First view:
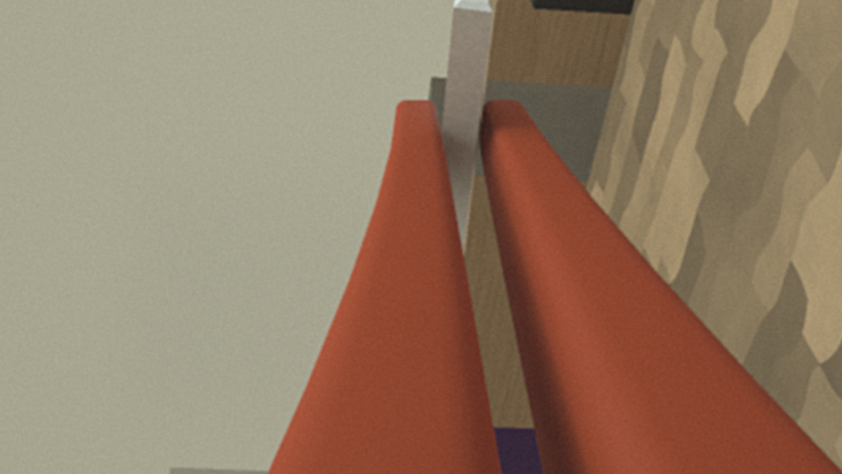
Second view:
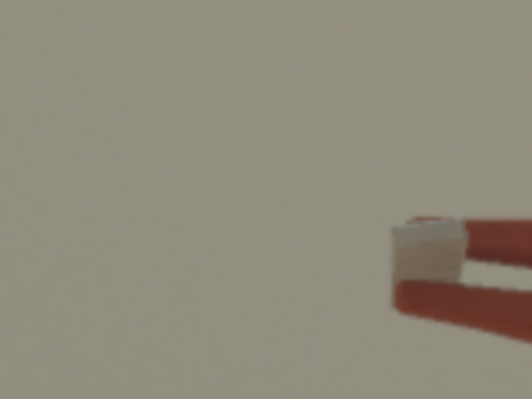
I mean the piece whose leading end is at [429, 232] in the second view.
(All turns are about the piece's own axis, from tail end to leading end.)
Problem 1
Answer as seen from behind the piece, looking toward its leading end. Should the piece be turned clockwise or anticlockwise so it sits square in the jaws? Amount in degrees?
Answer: 10.9° anticlockwise

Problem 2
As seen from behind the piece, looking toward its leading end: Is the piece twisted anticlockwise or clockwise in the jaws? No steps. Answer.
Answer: clockwise

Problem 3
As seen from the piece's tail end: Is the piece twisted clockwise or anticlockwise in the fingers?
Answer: clockwise

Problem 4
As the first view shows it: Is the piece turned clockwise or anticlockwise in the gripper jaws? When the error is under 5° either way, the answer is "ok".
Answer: clockwise
